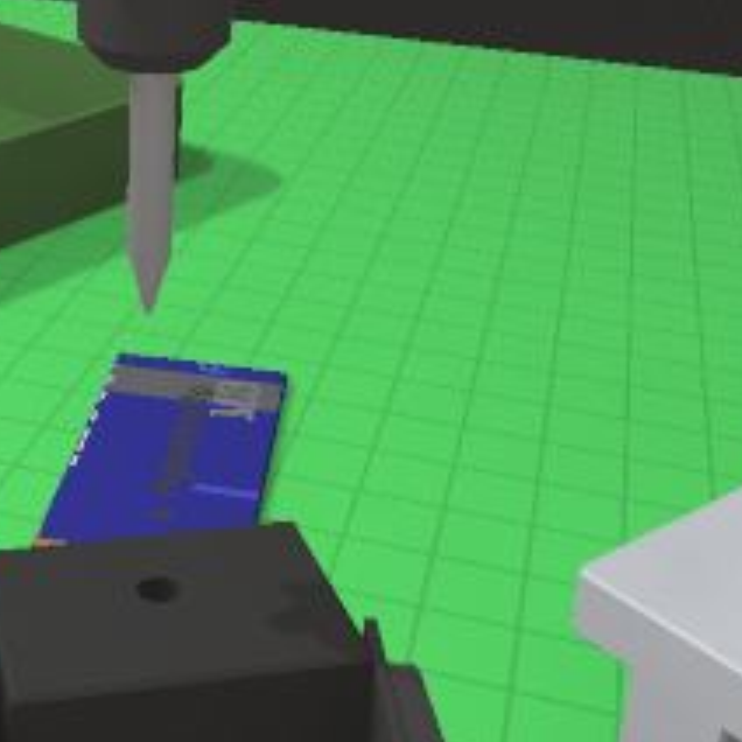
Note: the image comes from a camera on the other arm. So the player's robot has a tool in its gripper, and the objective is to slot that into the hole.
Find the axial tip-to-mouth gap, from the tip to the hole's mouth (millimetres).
30.0

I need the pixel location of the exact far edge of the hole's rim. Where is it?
(158, 577)

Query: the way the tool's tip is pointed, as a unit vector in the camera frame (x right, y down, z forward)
[-0.01, 0.96, 0.29]

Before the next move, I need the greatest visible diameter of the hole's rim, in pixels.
43

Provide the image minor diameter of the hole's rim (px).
25

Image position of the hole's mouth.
(158, 589)

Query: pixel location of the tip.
(148, 314)

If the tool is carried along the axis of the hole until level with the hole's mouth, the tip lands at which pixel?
(142, 632)

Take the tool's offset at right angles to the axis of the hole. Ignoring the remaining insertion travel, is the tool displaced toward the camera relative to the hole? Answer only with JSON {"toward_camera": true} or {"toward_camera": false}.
{"toward_camera": true}
